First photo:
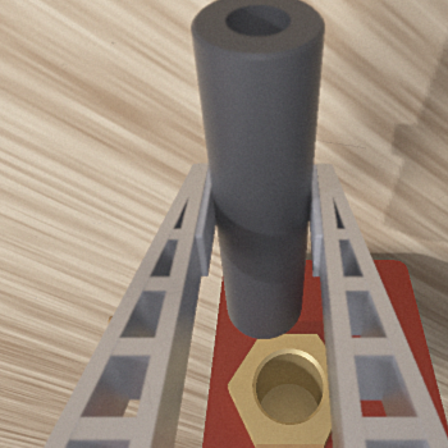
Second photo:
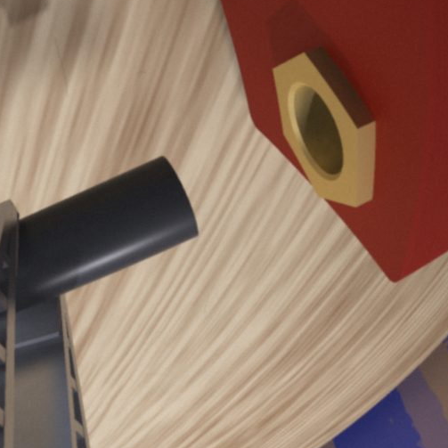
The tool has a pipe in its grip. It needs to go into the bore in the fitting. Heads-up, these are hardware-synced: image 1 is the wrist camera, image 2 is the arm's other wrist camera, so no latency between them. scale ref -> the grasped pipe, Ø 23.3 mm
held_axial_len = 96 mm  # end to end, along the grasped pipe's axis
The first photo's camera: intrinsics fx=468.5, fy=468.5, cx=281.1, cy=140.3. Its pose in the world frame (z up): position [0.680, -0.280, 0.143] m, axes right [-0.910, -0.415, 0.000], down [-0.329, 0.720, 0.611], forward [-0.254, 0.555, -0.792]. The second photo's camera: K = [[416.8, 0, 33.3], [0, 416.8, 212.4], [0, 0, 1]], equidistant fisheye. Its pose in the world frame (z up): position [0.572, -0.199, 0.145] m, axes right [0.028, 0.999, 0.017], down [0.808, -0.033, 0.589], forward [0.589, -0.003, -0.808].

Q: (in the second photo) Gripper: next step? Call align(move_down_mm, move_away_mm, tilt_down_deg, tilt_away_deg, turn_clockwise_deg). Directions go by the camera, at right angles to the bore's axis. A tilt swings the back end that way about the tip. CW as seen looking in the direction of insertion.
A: align(-1.9, -10.5, -2, 4, 0)
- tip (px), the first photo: [264, 302]
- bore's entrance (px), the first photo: [289, 384]
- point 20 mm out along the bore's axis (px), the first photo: [290, 355]
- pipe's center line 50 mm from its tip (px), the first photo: [262, 195]
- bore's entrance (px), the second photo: [314, 131]
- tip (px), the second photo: [179, 196]
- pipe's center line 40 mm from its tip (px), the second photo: [42, 256]
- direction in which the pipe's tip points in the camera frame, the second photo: [0.90, -0.40, -0.18]
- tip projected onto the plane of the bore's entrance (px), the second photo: [302, 144]
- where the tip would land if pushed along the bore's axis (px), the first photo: [267, 364]
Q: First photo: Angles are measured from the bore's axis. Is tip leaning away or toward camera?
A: away
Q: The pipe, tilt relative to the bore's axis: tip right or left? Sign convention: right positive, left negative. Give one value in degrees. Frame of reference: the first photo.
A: -1
